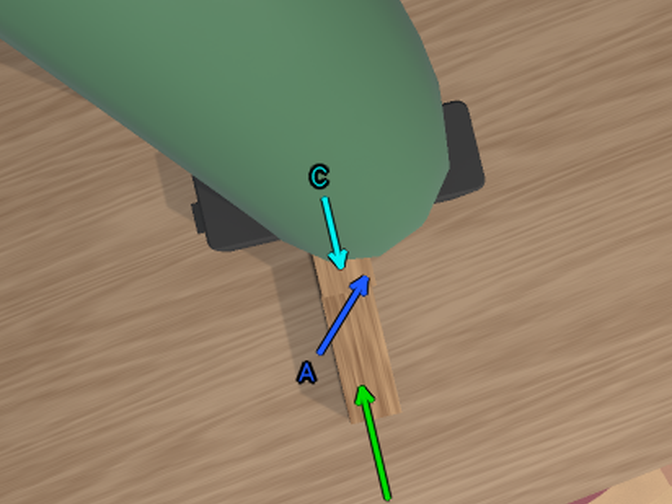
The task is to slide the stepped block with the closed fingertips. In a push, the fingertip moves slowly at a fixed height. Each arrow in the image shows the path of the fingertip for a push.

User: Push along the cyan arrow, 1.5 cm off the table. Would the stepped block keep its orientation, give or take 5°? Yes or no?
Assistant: Yes
